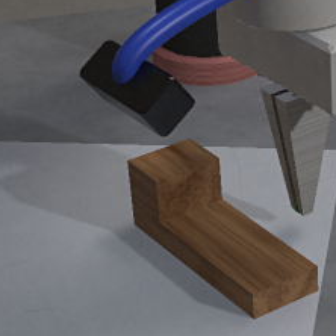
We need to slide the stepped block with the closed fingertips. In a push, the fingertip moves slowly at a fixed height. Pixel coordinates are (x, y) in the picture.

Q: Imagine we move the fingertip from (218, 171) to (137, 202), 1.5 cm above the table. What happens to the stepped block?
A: It slides, and turns counterclockwise by about 35° (seen from above).
